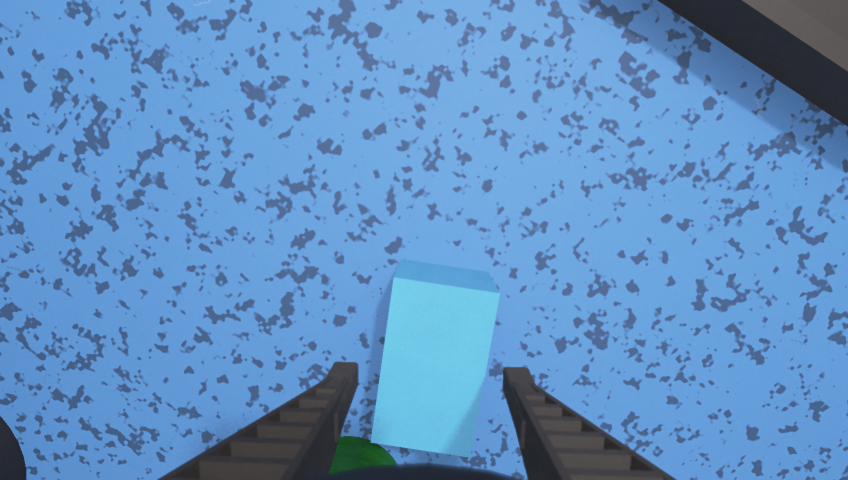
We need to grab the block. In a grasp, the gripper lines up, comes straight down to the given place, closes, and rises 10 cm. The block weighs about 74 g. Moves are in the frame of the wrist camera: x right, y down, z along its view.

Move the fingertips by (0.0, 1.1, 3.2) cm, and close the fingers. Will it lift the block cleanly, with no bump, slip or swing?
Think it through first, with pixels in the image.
Open fingertips: (369, 377) and (486, 380)
Their height above the table: 1.7 cm
Way in: clear.
The fingers overlap it by 1.6 cm from their tips.
Width at the pads: 3.8 cm
Once gripped, the pads press on it about 5° from head-on.
Weight: about 74 g
Center of mass: (433, 351), 1.2 cm horizontally from the middle of where it's gripped
The pads can hold that.
Answer: Yes.

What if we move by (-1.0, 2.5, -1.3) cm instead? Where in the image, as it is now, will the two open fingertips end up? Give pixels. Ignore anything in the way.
(319, 468) and (477, 474)

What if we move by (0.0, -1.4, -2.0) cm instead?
(348, 346) and (515, 351)

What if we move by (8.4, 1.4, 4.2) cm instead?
(568, 374) and (679, 377)

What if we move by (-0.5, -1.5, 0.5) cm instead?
(347, 325) and (485, 328)
